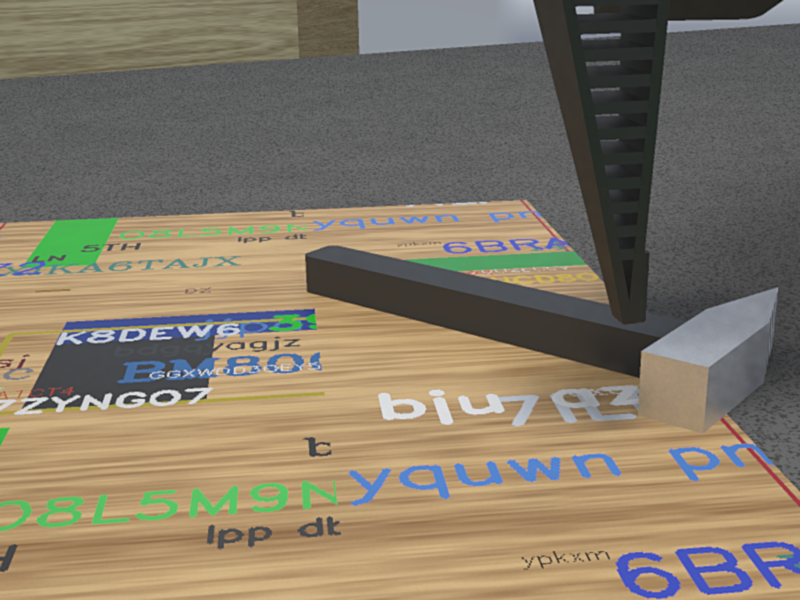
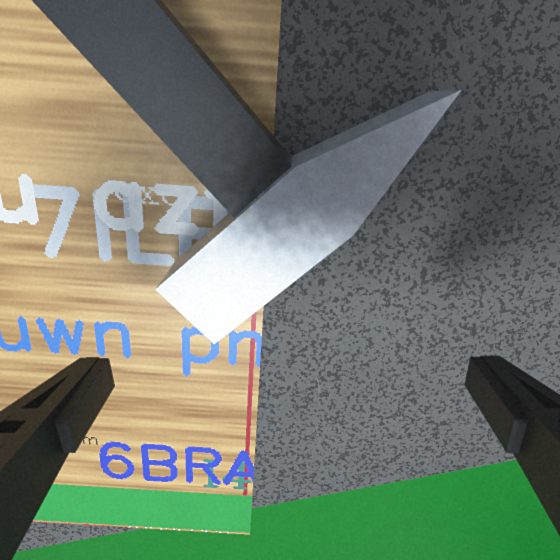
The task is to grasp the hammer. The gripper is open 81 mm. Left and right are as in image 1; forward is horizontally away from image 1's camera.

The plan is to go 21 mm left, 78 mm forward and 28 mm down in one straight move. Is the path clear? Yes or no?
No
